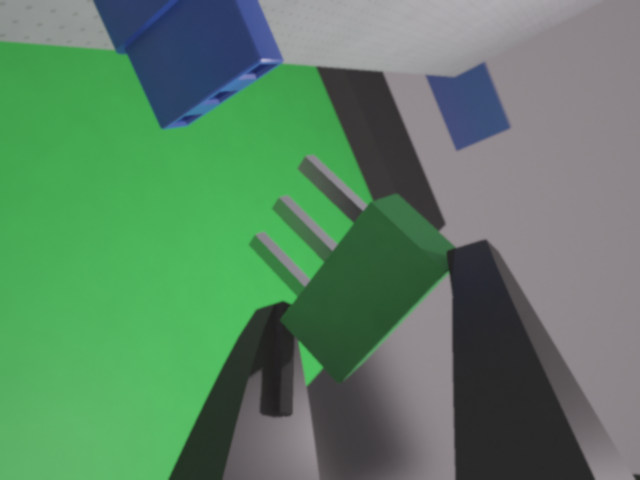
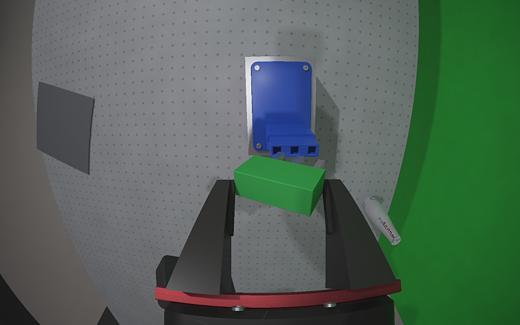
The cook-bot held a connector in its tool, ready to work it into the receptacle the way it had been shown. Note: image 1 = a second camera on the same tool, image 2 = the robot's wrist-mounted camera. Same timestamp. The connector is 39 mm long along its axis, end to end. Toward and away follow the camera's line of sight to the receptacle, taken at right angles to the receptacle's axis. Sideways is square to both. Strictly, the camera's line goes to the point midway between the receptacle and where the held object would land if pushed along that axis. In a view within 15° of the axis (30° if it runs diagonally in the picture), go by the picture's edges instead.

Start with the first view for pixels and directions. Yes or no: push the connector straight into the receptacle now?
No. Swing the connector's tail end 19° to the left and 21° further from the camera, pivoting on its leading end. Shift the connector 2.8 mm to the left and 3.0 mm nearer to the camera. Then guide it straight in.
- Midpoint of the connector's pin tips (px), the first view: (279, 201)
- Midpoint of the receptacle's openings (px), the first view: (219, 97)
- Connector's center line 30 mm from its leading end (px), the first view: (370, 293)
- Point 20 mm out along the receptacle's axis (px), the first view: (256, 180)
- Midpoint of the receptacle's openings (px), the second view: (295, 150)
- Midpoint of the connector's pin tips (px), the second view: (300, 158)
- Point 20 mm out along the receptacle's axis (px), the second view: (299, 161)
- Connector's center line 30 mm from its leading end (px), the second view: (278, 183)
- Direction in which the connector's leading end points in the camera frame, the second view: [0.48, -0.39, 0.79]
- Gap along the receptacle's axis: 26.4 mm
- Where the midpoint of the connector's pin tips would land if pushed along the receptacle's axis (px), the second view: (294, 145)
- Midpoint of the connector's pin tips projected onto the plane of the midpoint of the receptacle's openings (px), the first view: (232, 95)

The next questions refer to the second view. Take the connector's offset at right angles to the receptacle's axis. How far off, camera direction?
3.9 mm too close to the camera.
